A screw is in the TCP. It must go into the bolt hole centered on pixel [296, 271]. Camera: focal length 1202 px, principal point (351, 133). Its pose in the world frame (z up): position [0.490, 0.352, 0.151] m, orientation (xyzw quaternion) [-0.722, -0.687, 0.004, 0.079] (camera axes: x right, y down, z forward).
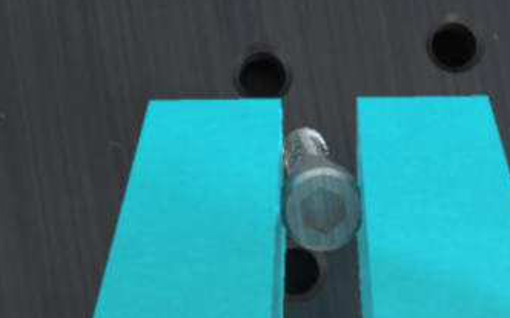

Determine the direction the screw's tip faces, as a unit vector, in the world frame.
[-0.28, 0.02, -0.96]

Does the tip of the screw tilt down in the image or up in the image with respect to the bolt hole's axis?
Up

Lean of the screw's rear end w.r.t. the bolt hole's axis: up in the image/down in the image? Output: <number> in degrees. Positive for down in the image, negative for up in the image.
16

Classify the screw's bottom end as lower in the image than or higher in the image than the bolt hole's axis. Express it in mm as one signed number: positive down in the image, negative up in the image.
-14

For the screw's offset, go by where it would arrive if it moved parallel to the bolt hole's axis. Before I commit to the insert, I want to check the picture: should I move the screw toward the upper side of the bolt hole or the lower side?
Move it toward the lower side in the picture.

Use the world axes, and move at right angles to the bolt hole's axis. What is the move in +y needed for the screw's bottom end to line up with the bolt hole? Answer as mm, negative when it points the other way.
-1

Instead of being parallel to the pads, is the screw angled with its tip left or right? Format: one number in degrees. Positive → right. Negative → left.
-4
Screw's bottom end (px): (303, 148)
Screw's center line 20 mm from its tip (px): (314, 184)
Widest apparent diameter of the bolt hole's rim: 48 px
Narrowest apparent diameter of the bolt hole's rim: 47 px
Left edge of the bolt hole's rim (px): (272, 271)
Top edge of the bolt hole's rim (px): (296, 247)
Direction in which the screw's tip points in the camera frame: [-0.10, -0.17, 0.98]

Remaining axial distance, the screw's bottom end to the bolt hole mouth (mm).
Hard to tell when looking along the axis: about 7 to 23 mm. A side view would help.
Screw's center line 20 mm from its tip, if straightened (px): (316, 127)
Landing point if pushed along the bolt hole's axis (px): (297, 157)
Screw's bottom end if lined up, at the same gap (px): (301, 270)
